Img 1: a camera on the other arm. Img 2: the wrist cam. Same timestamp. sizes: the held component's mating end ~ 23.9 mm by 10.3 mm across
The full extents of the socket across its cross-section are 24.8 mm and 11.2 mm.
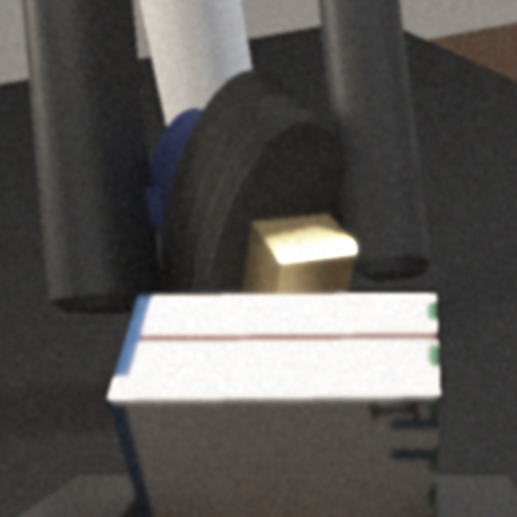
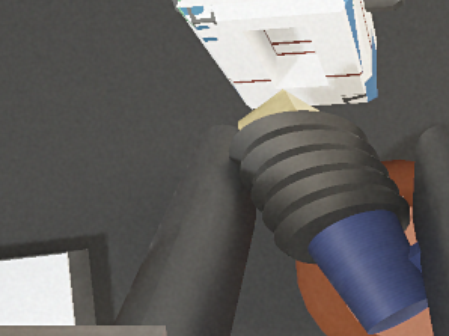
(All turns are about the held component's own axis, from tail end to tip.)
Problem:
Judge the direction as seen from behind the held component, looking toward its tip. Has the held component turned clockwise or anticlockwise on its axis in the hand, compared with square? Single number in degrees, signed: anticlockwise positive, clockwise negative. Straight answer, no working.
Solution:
23
